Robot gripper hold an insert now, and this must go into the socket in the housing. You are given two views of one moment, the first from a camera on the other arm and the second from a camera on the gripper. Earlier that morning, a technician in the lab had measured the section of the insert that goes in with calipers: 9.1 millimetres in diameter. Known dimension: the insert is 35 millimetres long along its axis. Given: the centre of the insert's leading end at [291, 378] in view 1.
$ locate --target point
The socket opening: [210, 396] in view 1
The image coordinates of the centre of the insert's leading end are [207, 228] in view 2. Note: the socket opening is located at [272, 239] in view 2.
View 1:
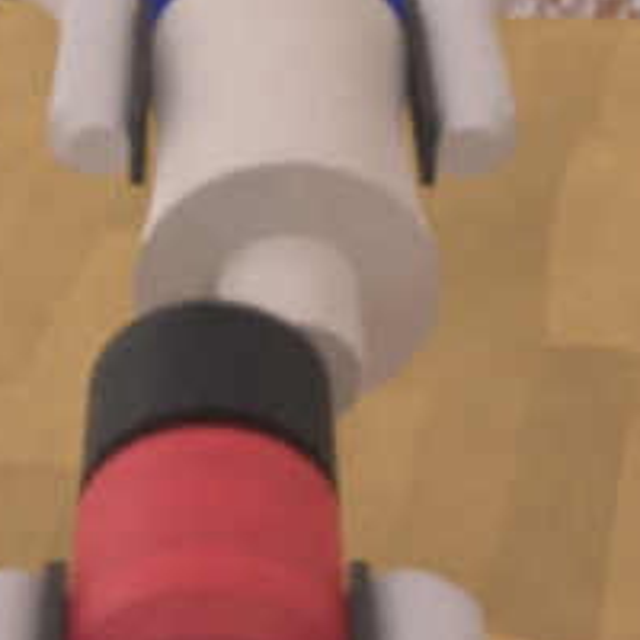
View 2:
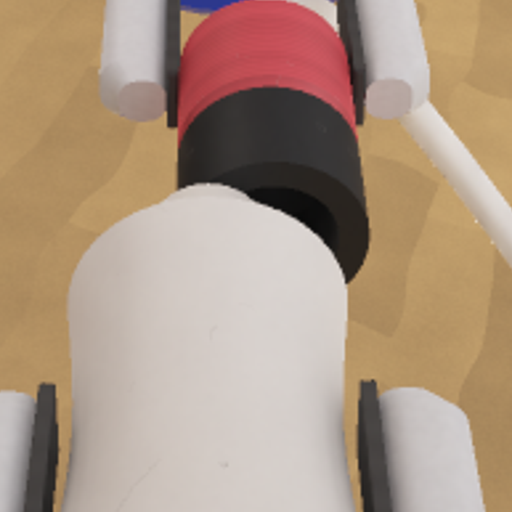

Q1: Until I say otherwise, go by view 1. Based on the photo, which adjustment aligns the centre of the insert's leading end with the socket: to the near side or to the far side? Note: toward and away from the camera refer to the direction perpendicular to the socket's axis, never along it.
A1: far side
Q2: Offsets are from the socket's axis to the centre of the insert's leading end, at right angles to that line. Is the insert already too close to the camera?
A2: Yes
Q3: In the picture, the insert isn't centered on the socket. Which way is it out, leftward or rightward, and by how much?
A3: Rightward, 5.1 mm
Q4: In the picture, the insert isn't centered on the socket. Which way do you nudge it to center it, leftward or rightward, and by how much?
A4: Leftward, 5.1 mm
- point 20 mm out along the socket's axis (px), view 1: [212, 202]
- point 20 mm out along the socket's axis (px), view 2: [283, 444]
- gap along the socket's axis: 0.02 cm
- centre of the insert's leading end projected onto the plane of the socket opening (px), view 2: [207, 227]
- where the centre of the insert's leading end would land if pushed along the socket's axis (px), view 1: [291, 380]
